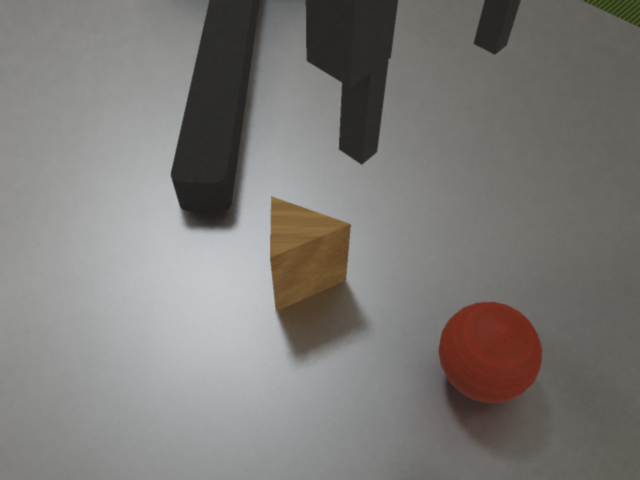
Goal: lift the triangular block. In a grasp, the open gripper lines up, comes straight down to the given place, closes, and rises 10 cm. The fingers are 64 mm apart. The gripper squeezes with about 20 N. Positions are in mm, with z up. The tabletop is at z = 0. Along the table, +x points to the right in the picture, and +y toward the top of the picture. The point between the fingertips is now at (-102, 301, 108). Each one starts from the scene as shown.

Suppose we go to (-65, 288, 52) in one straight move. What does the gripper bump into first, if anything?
Nothing

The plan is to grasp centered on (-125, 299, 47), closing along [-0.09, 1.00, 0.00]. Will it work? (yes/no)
no

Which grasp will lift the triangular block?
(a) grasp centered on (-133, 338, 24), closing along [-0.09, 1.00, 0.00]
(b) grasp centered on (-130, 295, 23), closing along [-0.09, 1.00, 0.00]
(b)

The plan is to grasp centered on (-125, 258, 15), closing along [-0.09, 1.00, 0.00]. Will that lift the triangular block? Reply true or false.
false

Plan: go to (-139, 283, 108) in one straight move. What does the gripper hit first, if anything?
Nothing

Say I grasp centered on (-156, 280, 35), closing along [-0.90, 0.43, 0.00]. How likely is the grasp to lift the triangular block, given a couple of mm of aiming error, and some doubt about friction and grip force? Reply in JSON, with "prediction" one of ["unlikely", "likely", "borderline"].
{"prediction": "borderline"}
